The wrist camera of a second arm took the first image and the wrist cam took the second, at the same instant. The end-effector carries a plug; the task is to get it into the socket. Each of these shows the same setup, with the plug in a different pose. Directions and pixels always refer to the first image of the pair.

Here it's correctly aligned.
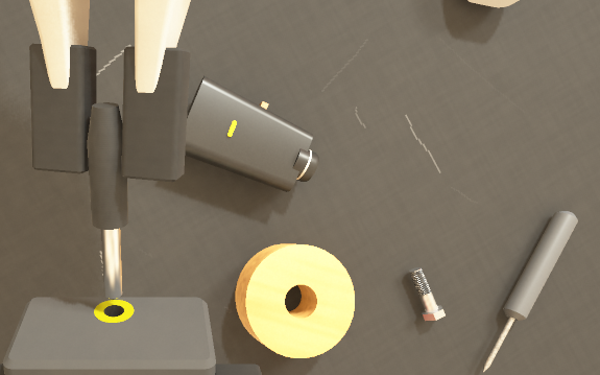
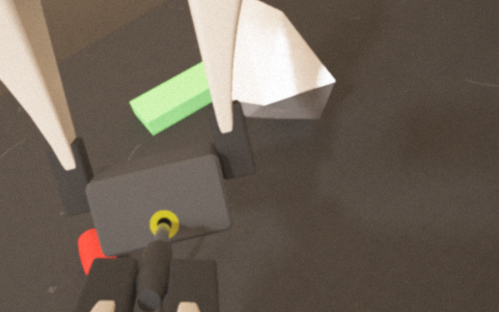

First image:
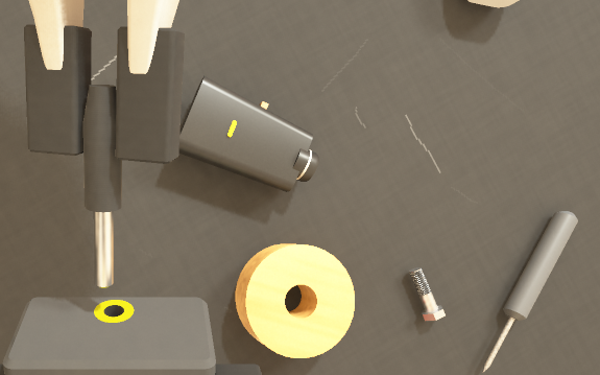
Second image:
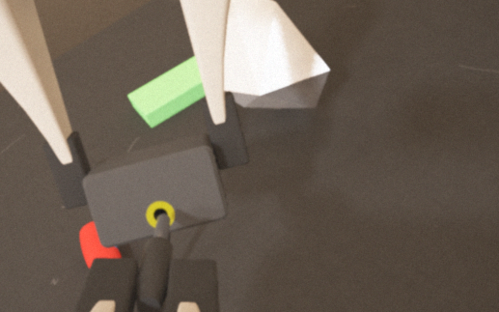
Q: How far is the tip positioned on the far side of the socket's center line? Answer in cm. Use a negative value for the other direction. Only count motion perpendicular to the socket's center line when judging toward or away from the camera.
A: -0.06
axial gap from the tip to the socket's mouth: 0.72 cm

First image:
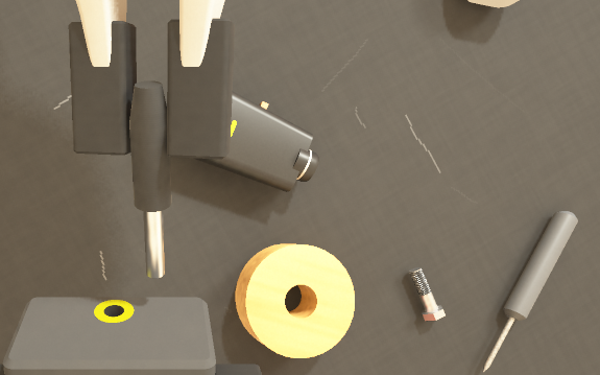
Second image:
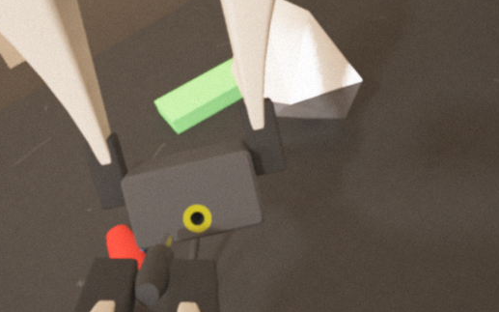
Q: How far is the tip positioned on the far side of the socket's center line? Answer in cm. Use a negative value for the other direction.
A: 0.09
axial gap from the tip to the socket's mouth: 0.84 cm

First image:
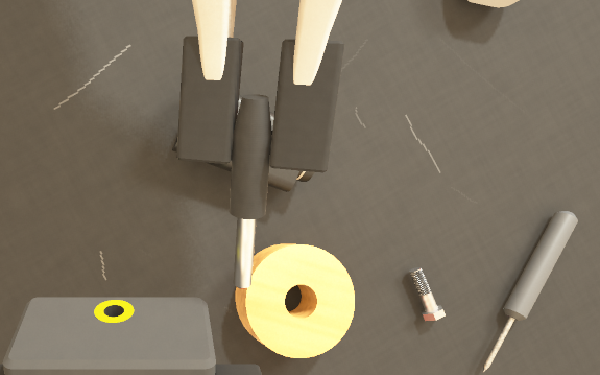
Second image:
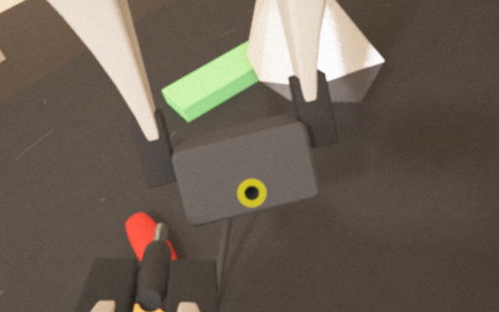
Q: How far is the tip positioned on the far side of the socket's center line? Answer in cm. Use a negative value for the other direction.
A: 0.40
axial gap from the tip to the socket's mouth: 0.49 cm
